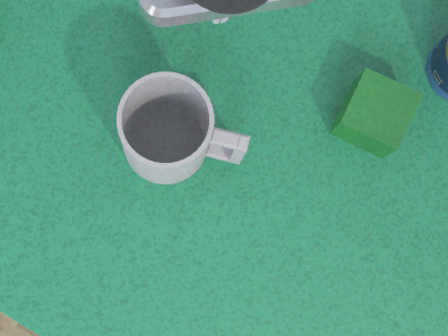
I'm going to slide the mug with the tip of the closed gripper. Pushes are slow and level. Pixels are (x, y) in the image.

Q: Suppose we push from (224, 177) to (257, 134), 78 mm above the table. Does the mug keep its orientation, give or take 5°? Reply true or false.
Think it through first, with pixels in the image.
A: In the image, it goes mostly up.
The center of mass is at (173, 135). Projected to the push's height, it's at (173, 127).
The push's line passes right of the center of mass.
Pushing up, right of the center of mass, turns it counterclockwise.
Answer: false
